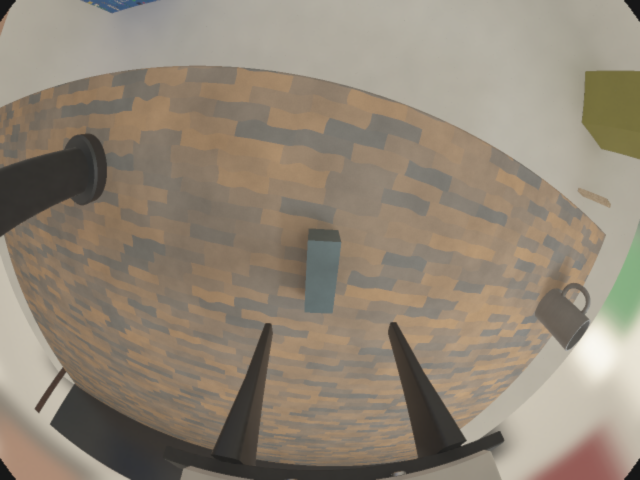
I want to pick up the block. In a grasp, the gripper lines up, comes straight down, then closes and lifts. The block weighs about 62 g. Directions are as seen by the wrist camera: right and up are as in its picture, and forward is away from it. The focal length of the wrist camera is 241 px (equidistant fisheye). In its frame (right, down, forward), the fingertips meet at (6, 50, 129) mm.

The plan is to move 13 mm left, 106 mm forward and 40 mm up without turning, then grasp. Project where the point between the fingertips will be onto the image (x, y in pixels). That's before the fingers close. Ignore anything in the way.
(313, 250)

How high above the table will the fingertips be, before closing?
8 mm

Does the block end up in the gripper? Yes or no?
Yes

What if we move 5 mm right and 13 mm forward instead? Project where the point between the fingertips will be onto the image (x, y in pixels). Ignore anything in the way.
(338, 322)

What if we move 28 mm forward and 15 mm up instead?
(329, 292)

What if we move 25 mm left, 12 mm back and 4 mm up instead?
(283, 330)

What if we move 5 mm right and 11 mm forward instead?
(338, 322)

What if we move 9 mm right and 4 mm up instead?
(347, 322)

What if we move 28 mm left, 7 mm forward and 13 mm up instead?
(283, 304)

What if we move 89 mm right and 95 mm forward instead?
(415, 290)

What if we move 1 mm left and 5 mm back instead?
(329, 332)
